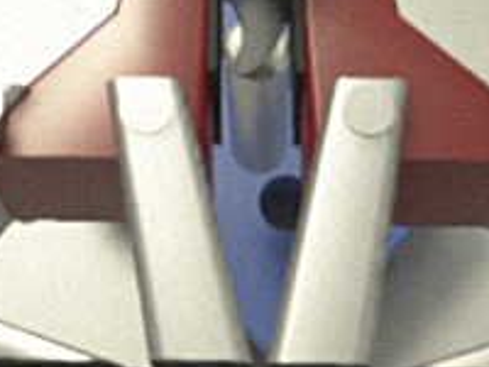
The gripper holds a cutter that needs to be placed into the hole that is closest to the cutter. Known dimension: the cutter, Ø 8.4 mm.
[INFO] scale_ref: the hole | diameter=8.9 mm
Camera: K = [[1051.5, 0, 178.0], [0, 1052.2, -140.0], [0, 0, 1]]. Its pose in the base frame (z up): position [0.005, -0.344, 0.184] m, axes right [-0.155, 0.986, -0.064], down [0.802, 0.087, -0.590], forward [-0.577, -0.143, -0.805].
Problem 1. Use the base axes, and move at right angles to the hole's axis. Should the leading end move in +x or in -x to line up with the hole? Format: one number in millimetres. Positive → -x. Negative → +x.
-2.3
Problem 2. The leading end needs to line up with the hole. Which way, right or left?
right
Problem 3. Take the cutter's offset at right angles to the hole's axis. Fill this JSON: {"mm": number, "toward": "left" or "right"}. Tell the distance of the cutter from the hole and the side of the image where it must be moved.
{"mm": 4.4, "toward": "right"}
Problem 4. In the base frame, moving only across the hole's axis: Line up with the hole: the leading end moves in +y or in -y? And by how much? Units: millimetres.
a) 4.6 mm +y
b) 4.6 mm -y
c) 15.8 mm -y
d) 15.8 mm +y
a
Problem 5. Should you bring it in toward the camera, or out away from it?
In toward the camera
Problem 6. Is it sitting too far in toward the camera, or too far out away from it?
Too far out away from it
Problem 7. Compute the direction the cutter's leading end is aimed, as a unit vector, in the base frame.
[0.00, 0.01, -1.00]
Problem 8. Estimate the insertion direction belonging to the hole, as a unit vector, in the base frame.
[0.00, 0.00, -1.00]
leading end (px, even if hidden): [259, 148]
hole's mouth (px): [286, 202]
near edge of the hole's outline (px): [286, 231]
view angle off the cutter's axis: 21°
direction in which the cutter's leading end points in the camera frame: [0.07, 0.59, 0.80]
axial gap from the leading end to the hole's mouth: 15.6 mm
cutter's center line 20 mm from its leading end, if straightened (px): [258, 91]
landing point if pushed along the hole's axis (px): [259, 184]
